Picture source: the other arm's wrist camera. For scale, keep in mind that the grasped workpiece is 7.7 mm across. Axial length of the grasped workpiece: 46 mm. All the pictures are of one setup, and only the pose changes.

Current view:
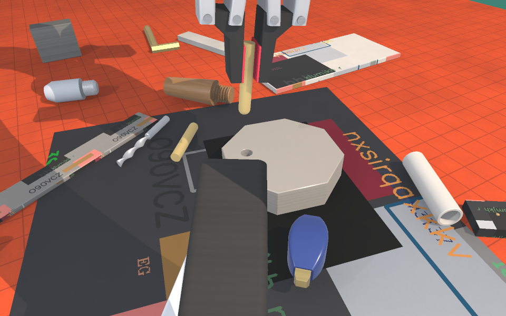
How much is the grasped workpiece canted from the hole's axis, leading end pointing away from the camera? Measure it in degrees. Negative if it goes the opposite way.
-4
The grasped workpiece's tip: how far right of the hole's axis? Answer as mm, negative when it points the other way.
-0.5
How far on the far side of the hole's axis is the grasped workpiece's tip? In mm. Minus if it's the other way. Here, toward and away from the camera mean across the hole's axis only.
+3.5
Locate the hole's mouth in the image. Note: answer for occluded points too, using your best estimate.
(246, 152)

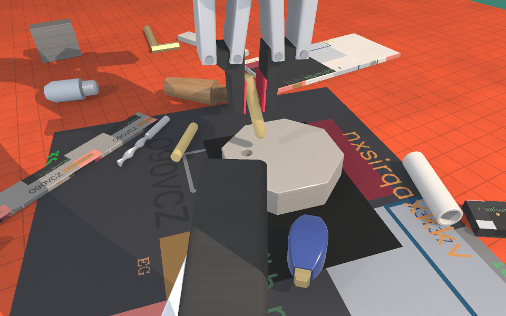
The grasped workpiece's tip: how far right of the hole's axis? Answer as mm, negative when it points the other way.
+10.6
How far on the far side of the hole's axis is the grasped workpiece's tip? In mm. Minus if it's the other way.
+2.8
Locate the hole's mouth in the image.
(246, 152)

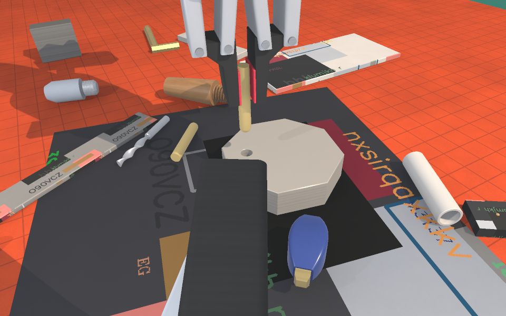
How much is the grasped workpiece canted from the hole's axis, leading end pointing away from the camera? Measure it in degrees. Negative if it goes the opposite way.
0
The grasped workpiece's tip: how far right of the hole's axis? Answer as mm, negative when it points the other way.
0.0
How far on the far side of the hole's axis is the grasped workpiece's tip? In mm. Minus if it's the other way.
0.0
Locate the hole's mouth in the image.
(246, 152)

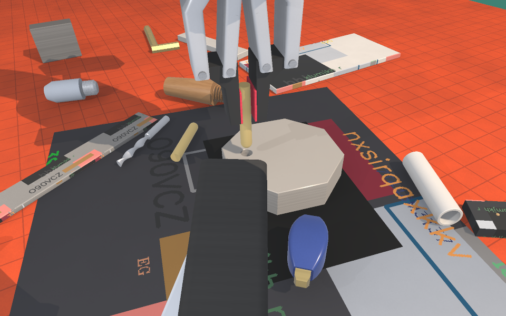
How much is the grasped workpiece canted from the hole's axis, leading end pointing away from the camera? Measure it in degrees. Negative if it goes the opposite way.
0
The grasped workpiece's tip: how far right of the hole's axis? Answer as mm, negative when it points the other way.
+0.2
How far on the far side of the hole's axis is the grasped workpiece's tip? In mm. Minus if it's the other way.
-1.7
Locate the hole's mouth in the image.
(246, 152)

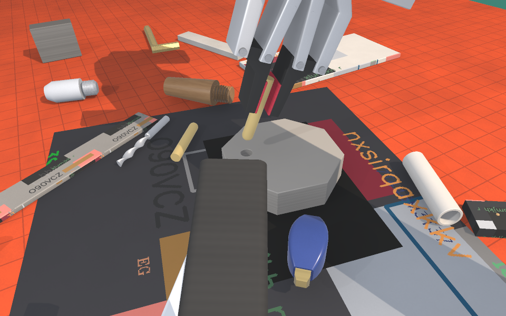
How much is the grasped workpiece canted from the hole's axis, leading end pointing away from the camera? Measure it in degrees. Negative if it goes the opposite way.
-4
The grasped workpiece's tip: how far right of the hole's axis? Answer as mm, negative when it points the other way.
+0.1
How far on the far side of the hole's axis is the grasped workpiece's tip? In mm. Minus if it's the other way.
+2.3
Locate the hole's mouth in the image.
(246, 152)

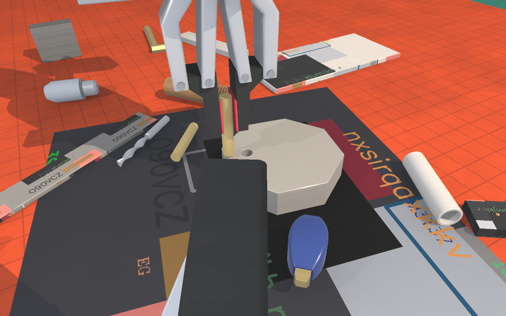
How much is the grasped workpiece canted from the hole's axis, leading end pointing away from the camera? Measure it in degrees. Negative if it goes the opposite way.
0
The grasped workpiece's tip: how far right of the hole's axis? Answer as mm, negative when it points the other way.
-12.2
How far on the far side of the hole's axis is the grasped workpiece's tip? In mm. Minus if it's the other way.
-2.9
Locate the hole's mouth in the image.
(246, 152)

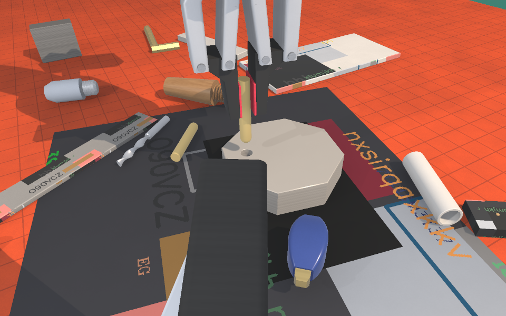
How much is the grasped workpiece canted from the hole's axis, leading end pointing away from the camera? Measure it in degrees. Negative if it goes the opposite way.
0
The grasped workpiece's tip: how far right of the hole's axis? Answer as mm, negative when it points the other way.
0.0
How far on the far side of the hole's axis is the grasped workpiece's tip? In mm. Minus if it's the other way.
-0.1
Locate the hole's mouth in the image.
(246, 152)

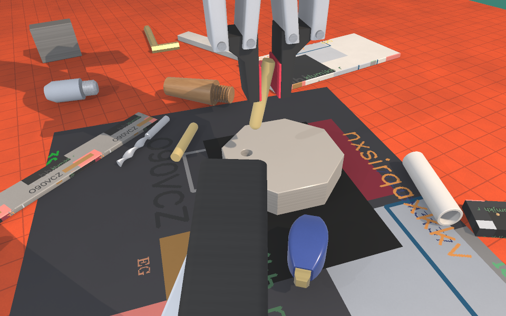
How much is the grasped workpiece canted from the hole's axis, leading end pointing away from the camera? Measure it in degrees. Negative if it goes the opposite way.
-3
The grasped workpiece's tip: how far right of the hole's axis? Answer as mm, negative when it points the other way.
+5.6
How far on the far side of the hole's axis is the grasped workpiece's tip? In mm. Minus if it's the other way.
-3.2
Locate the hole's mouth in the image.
(246, 152)
